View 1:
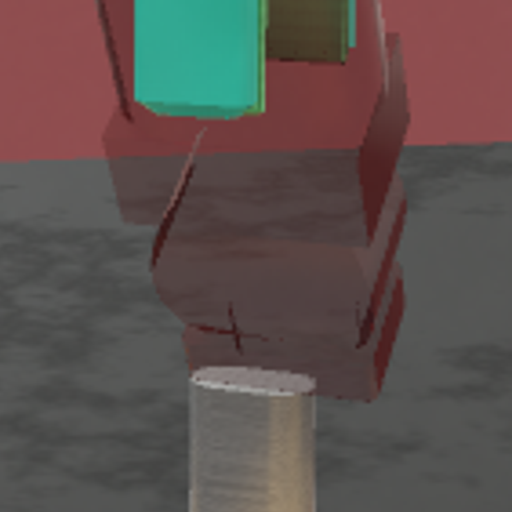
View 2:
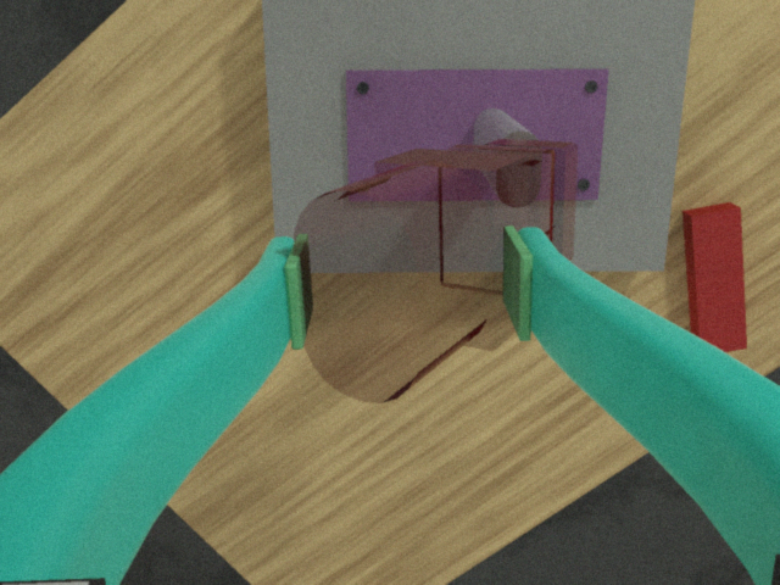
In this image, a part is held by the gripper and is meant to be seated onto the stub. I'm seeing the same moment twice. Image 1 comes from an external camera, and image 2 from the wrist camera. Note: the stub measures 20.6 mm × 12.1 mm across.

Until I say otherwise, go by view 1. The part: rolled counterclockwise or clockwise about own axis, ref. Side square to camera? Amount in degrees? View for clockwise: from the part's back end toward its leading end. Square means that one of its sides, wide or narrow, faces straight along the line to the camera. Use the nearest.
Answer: 22.3° clockwise
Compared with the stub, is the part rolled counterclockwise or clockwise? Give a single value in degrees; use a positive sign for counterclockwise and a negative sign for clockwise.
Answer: +1.9
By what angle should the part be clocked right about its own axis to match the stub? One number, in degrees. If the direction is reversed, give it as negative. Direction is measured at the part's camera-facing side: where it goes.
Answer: -1.9
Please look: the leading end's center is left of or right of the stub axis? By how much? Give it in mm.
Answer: 7 mm right
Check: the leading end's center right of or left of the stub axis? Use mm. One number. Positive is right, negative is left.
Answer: +7
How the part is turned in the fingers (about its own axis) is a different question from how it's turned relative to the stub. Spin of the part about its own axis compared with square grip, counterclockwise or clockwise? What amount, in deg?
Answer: 0.3° counterclockwise
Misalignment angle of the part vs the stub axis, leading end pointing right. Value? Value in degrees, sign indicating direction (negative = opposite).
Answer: +7.9
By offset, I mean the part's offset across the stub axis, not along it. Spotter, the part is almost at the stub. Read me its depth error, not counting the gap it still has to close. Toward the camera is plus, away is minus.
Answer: -1 mm
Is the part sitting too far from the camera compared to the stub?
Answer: Yes
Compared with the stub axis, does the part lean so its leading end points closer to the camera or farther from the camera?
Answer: Farther
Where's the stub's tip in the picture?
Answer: [252, 380]
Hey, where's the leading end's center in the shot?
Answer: [298, 339]
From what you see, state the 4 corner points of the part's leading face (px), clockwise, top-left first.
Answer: [226, 279], [407, 299], [376, 404], [188, 380]
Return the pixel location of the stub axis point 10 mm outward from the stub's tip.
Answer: [253, 320]
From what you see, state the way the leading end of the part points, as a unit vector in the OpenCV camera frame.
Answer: [0.17, 0.74, 0.65]
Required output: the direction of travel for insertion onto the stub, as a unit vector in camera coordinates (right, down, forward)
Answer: [0.00, 0.98, 0.19]
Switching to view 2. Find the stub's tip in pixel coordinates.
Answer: [519, 170]
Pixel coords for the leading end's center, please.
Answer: [534, 199]
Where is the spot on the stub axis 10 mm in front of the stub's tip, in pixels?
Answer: [525, 176]
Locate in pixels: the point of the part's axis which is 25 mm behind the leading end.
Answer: [494, 222]
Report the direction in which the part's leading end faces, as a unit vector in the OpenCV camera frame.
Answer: [0.52, -0.32, 0.79]
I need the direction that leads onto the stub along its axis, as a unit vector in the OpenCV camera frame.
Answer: [-0.01, -0.33, 0.94]
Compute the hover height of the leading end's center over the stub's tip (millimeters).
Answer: 7
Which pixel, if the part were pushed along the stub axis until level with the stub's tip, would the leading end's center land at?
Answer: [530, 194]
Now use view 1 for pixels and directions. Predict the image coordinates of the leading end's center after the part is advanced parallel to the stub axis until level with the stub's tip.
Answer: [298, 379]
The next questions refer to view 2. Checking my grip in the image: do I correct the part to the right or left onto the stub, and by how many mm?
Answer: Left, 3 mm
